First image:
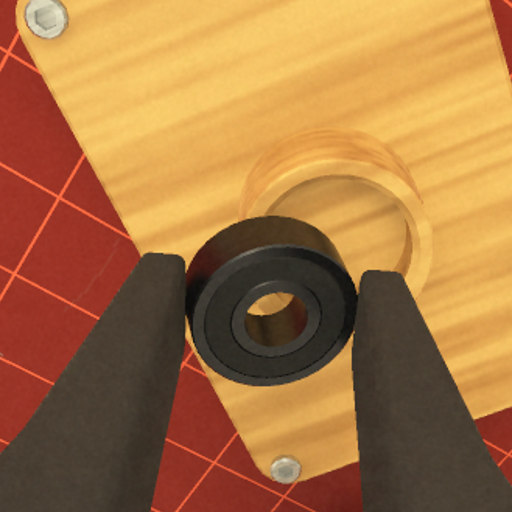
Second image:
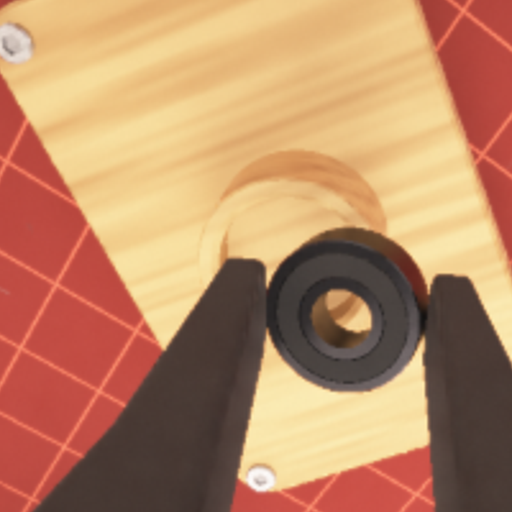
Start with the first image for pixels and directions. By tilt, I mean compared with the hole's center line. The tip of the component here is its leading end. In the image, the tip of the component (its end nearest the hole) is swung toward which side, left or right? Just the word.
left
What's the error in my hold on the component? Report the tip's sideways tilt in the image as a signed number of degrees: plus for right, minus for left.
-9°
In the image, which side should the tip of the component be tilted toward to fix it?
Right
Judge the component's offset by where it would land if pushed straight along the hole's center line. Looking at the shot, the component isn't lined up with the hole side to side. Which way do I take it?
Right
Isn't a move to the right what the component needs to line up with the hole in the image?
Yes
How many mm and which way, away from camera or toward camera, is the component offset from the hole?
1.4 mm toward the camera.
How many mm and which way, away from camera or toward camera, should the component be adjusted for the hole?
1.4 mm away from the camera.
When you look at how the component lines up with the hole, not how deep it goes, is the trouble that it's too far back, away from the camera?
No
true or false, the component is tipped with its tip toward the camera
true
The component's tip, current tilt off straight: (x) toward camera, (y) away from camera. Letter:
x
